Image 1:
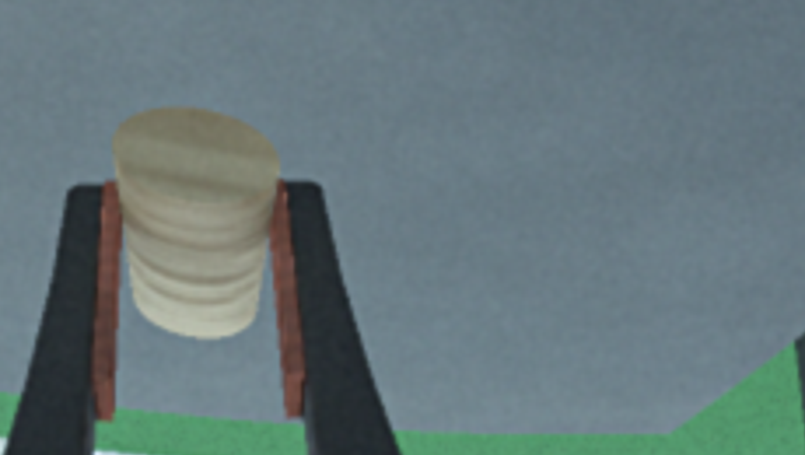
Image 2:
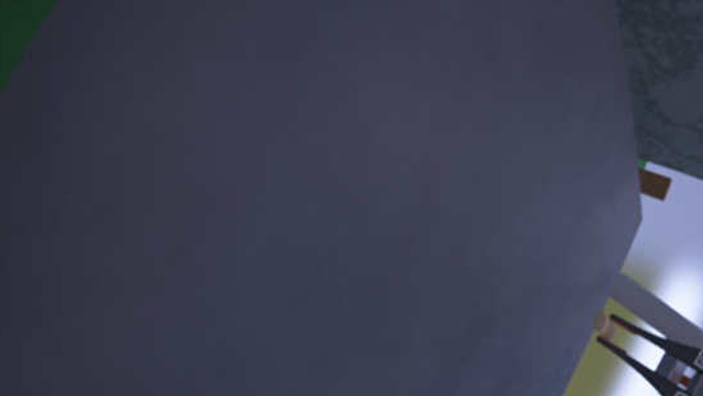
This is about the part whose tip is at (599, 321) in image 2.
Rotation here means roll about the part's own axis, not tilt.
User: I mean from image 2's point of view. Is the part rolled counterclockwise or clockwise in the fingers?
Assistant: counterclockwise

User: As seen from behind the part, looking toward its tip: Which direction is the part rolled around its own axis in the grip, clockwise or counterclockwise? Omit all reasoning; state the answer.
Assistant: clockwise
